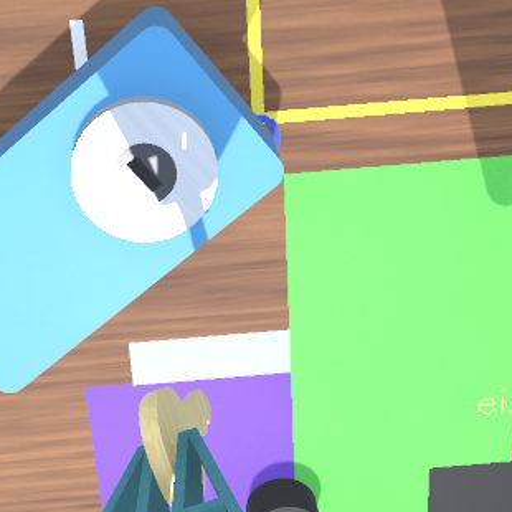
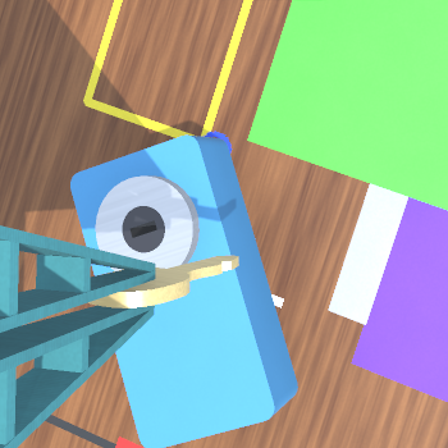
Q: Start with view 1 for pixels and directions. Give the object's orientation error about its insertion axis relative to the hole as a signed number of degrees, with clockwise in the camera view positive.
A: 19°
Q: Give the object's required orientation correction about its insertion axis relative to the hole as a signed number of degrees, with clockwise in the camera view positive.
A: -19°
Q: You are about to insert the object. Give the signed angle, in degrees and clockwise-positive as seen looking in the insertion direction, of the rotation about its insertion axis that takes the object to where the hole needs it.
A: -19°
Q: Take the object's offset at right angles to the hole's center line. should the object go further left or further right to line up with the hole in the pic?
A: further left
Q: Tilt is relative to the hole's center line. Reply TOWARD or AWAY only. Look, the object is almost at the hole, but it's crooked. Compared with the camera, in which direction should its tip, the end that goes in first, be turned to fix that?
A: TOWARD
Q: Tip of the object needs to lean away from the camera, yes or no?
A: No
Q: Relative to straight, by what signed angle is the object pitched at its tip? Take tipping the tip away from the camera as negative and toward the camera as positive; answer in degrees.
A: -18°
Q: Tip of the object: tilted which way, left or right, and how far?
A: 12° to the right
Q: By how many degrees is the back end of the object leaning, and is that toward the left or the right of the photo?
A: 12°, toward the left.
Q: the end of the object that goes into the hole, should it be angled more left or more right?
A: left
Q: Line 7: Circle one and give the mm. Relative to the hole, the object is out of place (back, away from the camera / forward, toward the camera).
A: Back, away from the camera, 39 mm
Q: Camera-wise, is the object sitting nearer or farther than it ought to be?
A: farther
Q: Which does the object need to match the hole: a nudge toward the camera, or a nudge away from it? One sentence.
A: It needs a nudge toward the camera.
